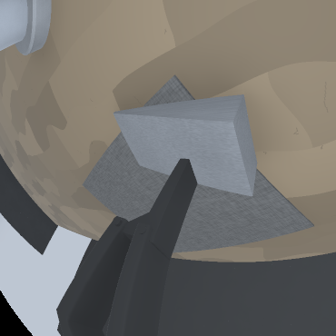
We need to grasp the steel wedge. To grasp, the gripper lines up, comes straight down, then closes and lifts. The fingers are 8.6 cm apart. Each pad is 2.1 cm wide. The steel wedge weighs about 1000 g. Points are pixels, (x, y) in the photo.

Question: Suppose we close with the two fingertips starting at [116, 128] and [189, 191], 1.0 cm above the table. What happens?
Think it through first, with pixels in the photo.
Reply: Way in: clear.
The fingers overlap it by 0.5 cm from their tips.
They meet a corner or a slope.
That's too steep for friction to hold.
Answer: It slips out of the fingers as they lift.
